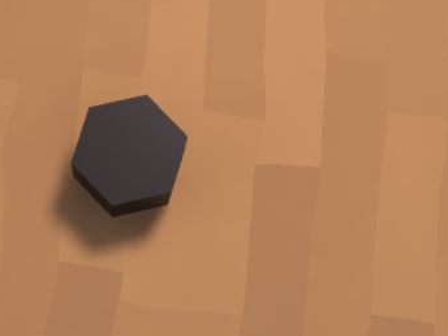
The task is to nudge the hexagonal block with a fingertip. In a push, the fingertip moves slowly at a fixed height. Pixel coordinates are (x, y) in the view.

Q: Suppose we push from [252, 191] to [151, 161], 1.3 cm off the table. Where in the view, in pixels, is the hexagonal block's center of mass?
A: [129, 156]

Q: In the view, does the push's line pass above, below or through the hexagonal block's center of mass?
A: Through it

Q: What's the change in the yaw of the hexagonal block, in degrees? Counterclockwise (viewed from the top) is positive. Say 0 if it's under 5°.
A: 0
